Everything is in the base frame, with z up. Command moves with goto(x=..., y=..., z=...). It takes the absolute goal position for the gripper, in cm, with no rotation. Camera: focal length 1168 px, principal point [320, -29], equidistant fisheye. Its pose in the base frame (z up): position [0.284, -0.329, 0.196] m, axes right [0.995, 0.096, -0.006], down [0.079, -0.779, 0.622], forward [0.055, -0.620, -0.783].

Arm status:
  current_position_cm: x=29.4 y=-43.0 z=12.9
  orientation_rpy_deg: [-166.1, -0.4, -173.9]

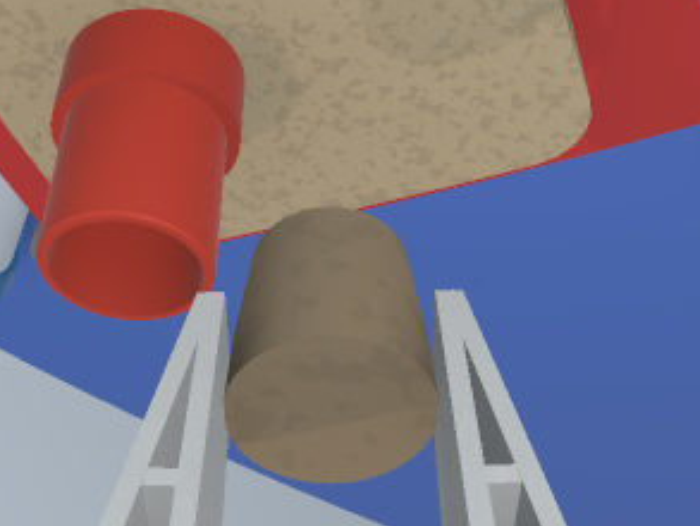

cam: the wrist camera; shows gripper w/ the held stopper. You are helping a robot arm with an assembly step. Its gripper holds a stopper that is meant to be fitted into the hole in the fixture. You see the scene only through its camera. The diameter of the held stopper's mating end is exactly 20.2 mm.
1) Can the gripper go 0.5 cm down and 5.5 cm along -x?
goto(x=23.9, y=-43.0, z=12.4)
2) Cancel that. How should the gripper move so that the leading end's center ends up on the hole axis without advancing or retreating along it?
goto(x=26.9, y=-44.6, z=12.9)
